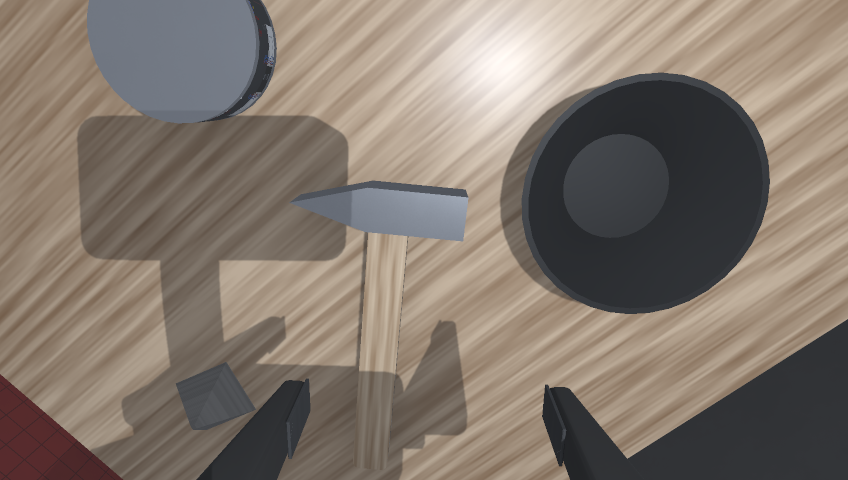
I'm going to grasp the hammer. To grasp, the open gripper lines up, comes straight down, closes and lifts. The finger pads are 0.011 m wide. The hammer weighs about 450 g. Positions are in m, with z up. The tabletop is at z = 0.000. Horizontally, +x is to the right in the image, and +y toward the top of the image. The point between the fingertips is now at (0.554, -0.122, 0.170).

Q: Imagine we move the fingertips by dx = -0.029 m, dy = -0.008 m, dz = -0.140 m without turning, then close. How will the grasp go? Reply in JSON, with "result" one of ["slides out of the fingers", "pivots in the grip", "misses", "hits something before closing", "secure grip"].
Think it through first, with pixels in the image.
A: Open fingertips: (316, 269) and (440, 271)
Their height above the table: 0.030 m
Way in: clear.
Between the pads: nothing. They close 0.010 m short of it.
Answer: {"result": "misses"}

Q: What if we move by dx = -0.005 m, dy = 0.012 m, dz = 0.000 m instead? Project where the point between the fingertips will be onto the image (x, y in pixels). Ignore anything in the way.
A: (408, 361)
